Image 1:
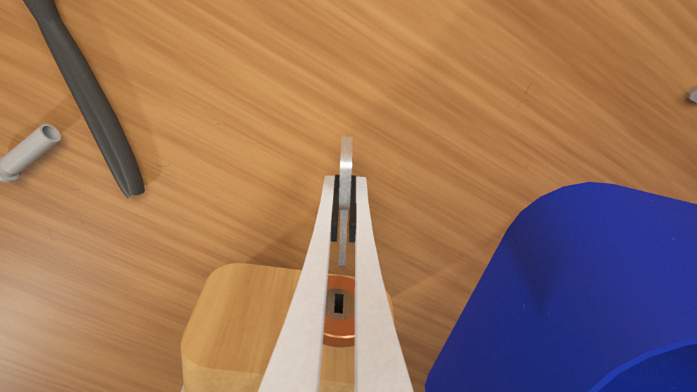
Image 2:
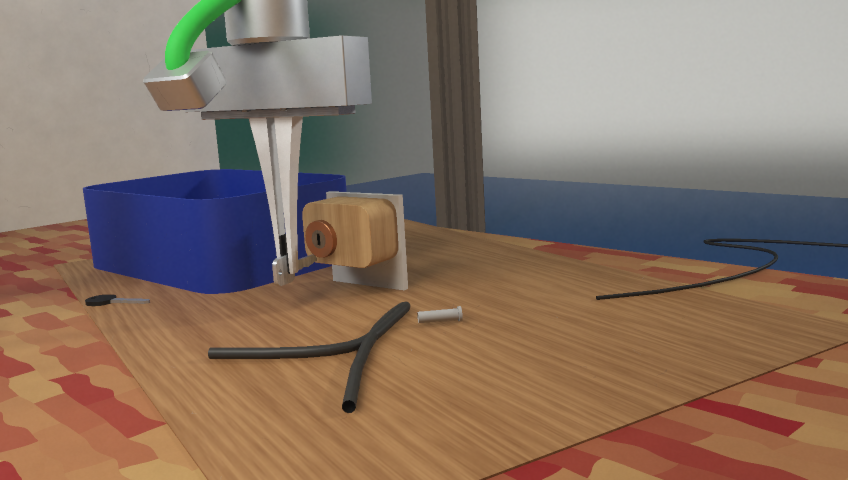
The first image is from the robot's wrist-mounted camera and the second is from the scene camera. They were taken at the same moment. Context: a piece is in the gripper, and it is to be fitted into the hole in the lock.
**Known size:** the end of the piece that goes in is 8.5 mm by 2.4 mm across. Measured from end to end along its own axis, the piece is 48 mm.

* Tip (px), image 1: (341, 264)
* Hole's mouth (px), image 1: (338, 303)
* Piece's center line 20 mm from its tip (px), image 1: (343, 219)
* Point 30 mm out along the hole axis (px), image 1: (352, 233)
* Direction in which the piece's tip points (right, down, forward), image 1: [-0.04, 0.85, 0.53]
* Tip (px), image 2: (315, 259)
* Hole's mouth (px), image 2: (318, 239)
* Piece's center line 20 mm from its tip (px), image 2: (299, 264)
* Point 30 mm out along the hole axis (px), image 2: (290, 247)
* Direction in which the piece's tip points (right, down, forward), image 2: [0.48, -0.19, 0.85]
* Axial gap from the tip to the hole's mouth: 5.2 mm
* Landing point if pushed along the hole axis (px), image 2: (320, 257)
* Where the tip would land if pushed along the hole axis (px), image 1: (340, 275)
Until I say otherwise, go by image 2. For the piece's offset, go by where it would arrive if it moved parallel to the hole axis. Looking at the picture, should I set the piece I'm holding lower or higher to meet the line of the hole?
higher
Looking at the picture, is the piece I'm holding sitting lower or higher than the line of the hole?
lower
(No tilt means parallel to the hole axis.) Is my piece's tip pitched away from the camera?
Yes.
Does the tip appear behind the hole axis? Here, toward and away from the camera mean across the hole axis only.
Yes
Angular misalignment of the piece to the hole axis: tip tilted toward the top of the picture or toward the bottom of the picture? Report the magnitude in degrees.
1° up
